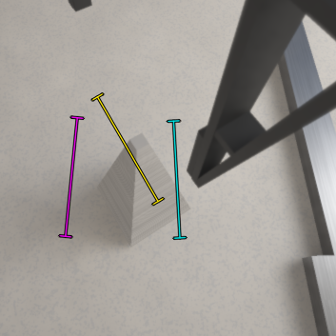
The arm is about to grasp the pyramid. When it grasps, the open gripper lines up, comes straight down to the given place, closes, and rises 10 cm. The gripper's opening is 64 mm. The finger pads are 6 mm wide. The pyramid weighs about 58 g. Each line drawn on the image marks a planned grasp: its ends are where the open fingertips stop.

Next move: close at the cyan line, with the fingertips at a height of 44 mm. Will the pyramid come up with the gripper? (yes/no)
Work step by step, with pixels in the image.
Open fingertips: (173, 121) and (179, 237)
Way in: clear.
The fingers overlap it by 5 mm from their tips.
They meet a corner or a slope.
That's too steep for friction to hold.
Answer: no
